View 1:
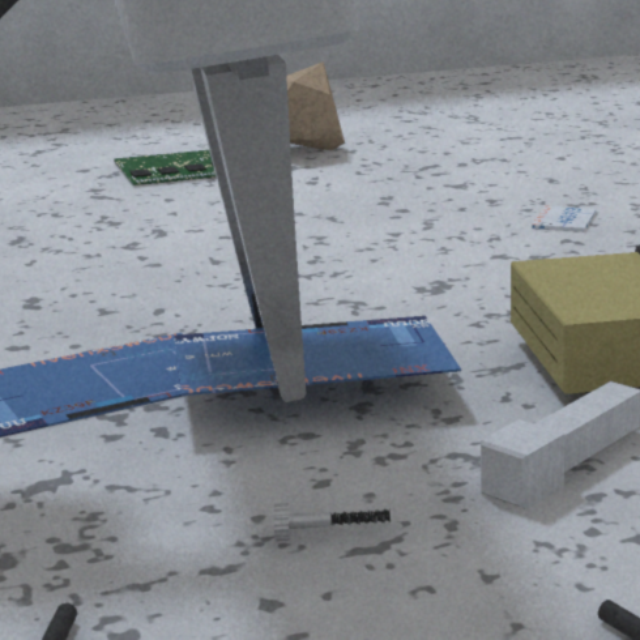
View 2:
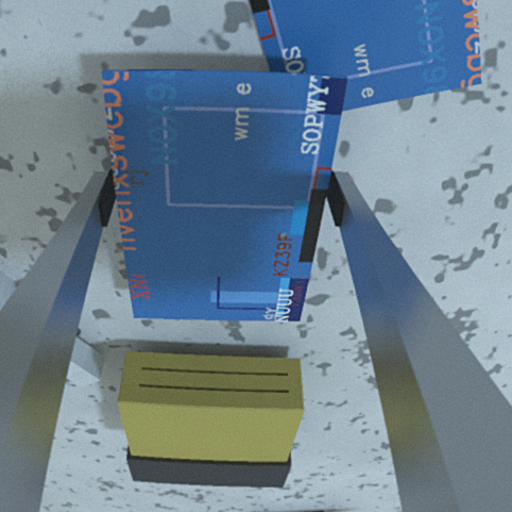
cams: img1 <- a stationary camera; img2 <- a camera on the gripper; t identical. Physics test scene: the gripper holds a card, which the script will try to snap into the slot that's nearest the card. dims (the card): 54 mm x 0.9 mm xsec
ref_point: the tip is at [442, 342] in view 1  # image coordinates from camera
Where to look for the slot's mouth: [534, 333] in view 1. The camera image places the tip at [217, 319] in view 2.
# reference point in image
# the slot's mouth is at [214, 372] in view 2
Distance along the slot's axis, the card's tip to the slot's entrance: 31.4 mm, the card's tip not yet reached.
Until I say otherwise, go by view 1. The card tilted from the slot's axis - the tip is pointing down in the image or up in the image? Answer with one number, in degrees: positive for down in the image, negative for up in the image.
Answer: 0
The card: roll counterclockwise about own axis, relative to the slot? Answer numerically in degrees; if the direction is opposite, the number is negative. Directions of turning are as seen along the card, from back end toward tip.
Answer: 1
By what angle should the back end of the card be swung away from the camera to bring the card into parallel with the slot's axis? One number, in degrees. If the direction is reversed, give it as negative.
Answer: 1
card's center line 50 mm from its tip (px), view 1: [291, 354]
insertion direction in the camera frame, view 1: [0.97, -0.05, 0.23]
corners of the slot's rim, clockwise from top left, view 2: [144, 367], [284, 372], [285, 375], [144, 369]
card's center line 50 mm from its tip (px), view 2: [220, 199]
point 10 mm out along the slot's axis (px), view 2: [215, 357]
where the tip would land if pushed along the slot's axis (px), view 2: [214, 371]
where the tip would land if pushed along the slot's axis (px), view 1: [534, 333]
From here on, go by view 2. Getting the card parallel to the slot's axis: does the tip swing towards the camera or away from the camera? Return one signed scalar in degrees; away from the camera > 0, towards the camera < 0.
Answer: -1
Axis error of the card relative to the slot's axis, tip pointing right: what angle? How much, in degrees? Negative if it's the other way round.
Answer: 0
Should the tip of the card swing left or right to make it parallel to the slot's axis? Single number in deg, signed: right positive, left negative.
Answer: 0
